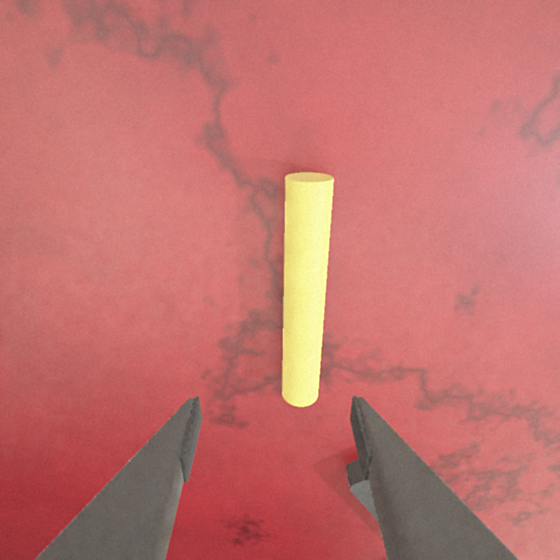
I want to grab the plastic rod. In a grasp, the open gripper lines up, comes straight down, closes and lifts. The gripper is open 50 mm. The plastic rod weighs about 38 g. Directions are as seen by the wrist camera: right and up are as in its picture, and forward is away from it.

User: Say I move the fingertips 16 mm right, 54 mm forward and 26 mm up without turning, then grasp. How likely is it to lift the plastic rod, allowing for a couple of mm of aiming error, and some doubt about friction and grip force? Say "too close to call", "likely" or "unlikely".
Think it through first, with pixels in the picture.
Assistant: Open fingertips: (258, 314) and (363, 314)
Their height above the table: 24 mm
Way in: clear.
Between the pads: nothing. They close 4 mm short of it.
Answer: unlikely
